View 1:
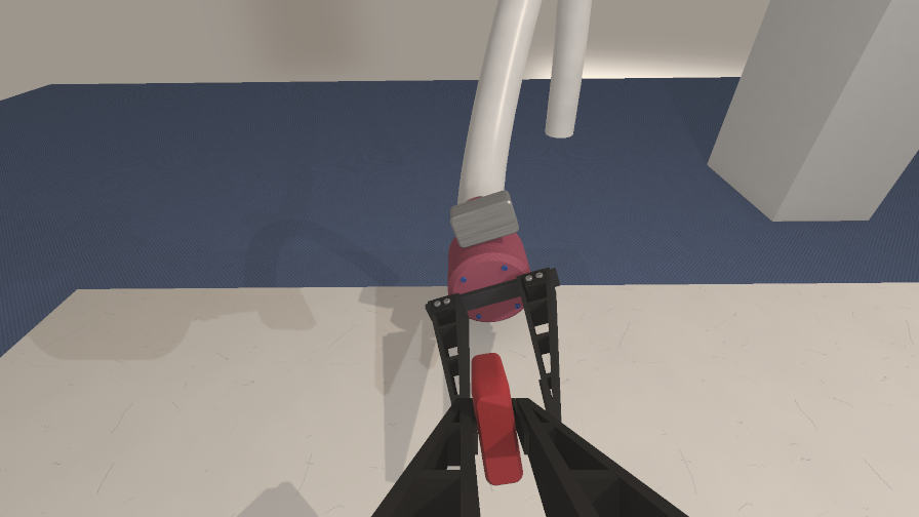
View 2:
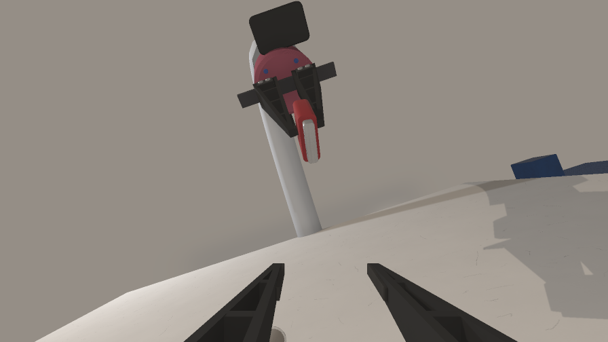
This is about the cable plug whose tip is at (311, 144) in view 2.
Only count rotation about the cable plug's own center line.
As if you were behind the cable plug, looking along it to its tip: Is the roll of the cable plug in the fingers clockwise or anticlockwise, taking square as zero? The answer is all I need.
anticlockwise
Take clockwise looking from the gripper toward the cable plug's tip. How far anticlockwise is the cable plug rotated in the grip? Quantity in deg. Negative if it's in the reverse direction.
9.3
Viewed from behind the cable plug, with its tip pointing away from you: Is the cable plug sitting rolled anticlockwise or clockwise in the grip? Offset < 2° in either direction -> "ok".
anticlockwise
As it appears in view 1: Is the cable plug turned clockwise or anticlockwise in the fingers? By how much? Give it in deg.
9.3° anticlockwise
